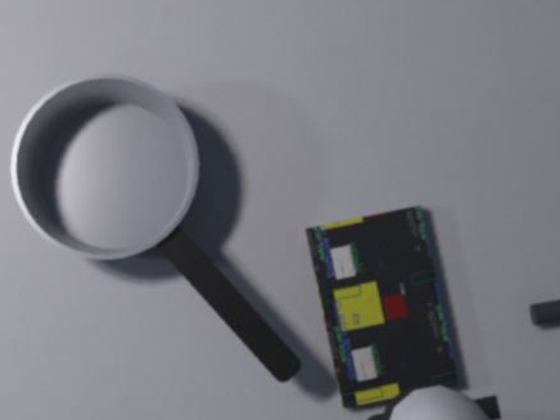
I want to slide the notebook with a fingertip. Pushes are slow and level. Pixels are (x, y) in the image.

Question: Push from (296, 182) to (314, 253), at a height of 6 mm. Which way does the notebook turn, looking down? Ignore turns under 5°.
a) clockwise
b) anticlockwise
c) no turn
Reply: b
